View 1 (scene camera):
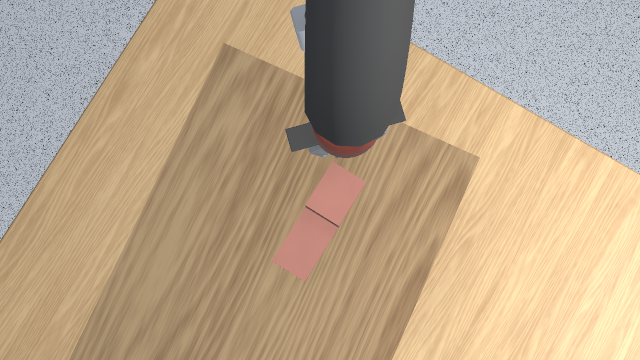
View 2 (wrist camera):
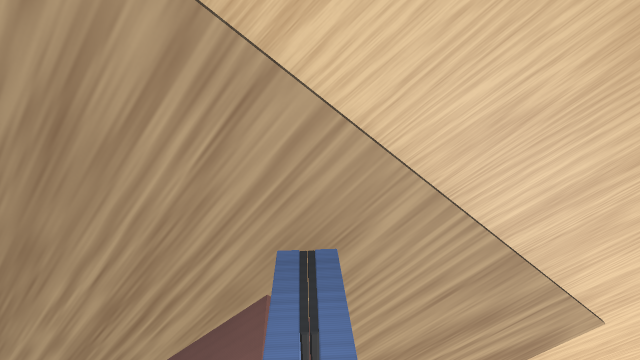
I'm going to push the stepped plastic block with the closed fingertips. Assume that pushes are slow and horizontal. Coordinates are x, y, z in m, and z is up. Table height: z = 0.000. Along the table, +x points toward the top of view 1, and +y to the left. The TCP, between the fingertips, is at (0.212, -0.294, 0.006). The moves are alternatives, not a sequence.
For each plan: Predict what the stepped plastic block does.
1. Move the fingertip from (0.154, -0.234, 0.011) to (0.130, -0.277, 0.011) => It slides, and turns counterclockwise by about 35° (seen from above).
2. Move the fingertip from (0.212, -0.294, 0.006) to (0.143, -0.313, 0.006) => It slides, and turns clockwise by about 30° (seen from above).
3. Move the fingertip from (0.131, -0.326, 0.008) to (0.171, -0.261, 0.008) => It slides, and turns counterclockwise by about 50° (seen from above).
